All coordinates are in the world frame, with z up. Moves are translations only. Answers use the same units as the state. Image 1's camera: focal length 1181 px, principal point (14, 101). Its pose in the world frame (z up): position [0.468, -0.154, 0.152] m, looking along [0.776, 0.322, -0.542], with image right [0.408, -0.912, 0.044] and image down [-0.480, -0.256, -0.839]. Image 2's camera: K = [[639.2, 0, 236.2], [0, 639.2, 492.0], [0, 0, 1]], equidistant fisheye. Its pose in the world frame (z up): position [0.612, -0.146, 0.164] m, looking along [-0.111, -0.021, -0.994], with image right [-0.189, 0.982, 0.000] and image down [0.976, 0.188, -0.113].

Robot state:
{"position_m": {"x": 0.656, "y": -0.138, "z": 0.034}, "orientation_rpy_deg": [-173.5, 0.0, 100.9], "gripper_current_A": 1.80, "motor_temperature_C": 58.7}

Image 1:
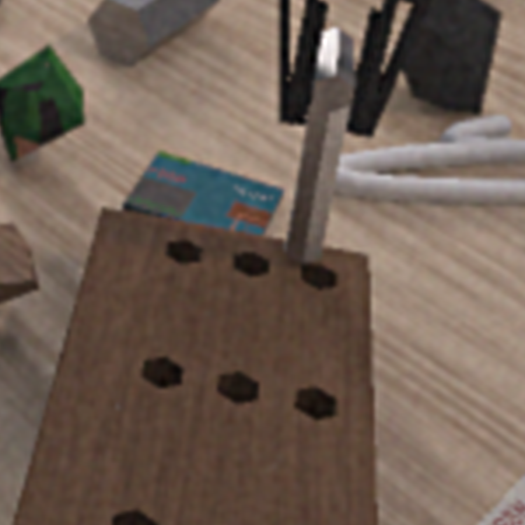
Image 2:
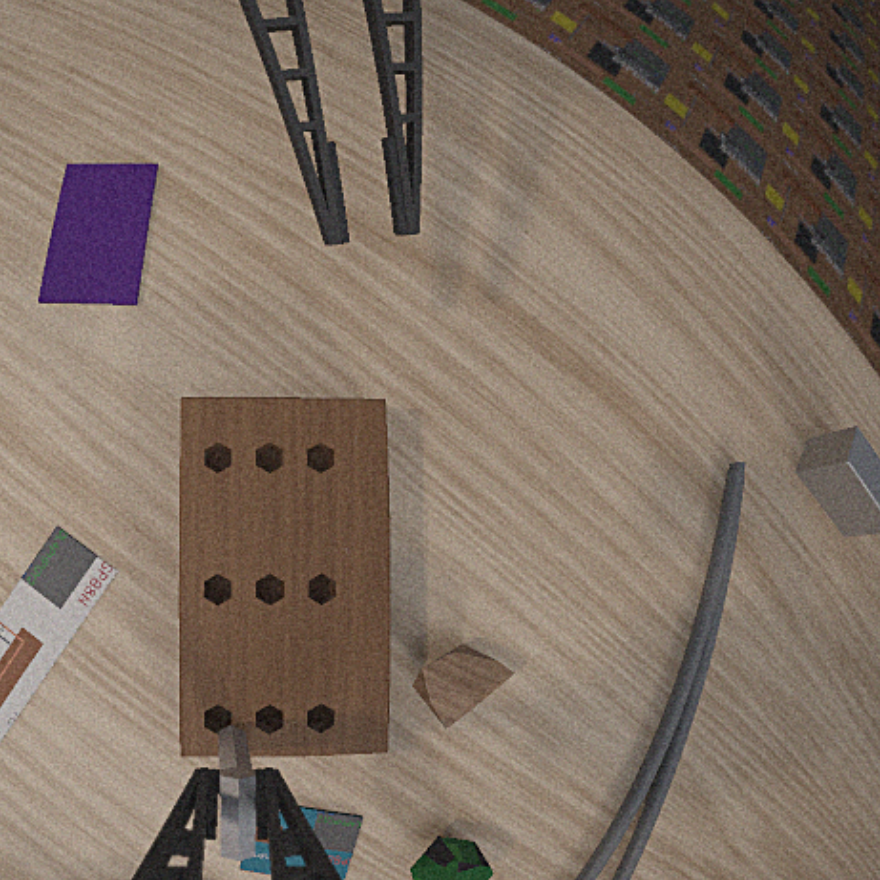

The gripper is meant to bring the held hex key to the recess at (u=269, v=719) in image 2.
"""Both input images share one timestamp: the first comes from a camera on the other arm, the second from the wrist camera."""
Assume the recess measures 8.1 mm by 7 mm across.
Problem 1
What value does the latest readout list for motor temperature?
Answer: 58.7 C
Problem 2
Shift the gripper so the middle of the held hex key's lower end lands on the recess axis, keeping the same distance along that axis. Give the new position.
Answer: {"x": 0.650, "y": -0.129, "z": 0.034}
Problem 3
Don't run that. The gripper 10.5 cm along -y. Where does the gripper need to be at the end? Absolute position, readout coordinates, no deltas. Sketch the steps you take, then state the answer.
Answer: Now at {"x": 0.656, "y": -0.138, "z": 0.034}
Move by {"x": 0.000, "y": -0.105, "z": 0.000}
x: 0.656 + 0.000 = 0.656
y: -0.138 - 0.105 = -0.243
z: 0.034 + 0.000 = 0.034
Answer: {"x": 0.656, "y": -0.243, "z": 0.034}
